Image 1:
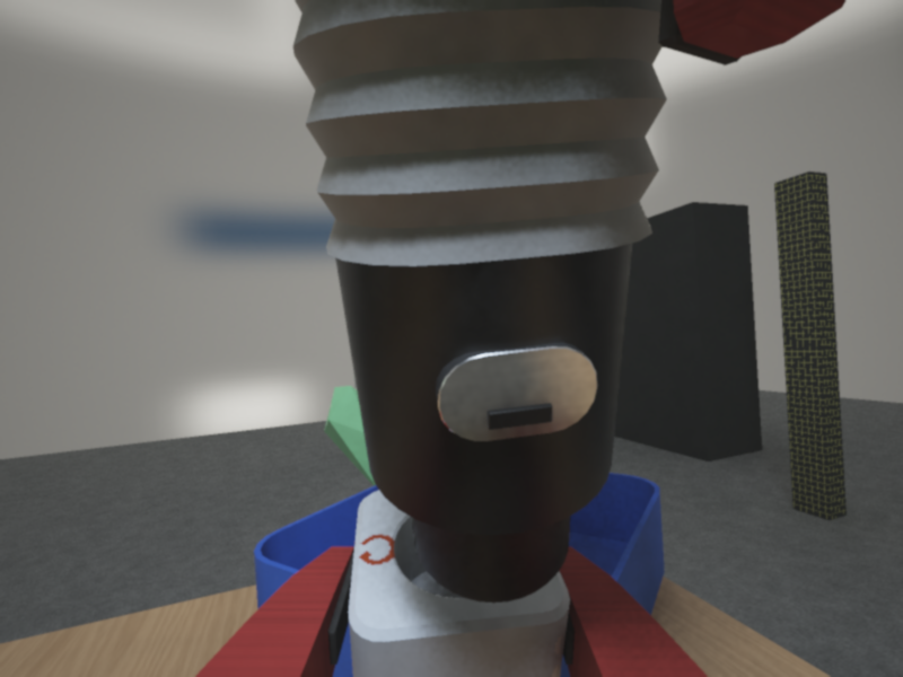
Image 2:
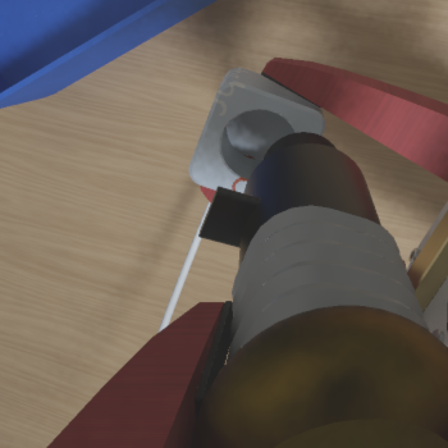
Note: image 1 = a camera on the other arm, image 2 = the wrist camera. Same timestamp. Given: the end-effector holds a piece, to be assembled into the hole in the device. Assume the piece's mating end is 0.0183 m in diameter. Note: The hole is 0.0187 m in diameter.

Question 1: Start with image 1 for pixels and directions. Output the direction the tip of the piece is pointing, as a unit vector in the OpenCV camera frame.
[0.06, 0.92, 0.39]
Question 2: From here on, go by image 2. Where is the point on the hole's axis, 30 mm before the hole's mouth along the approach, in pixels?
x=252, y=204
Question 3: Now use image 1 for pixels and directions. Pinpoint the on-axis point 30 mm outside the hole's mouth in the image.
x=462, y=349
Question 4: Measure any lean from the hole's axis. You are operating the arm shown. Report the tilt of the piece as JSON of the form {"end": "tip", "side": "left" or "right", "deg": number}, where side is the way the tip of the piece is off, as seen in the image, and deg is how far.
{"end": "tip", "side": "right", "deg": 4}
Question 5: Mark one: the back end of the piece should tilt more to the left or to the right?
right
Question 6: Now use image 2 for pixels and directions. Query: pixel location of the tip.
x=301, y=166
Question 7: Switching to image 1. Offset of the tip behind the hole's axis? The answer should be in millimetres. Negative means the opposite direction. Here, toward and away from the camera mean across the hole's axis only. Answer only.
-9.1
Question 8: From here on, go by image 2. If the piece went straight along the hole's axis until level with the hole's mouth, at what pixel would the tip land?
x=300, y=150
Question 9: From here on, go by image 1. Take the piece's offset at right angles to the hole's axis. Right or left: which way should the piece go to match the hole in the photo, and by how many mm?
Left, 4.3 mm
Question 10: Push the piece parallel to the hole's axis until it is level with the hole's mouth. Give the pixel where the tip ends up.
x=487, y=596
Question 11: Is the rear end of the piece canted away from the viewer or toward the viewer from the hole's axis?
toward
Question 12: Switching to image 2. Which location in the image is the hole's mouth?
x=259, y=146
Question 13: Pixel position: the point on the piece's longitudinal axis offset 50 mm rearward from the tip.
x=326, y=345
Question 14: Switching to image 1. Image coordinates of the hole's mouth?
x=457, y=541
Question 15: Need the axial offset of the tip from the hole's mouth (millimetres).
9.5 mm
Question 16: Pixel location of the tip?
x=490, y=536
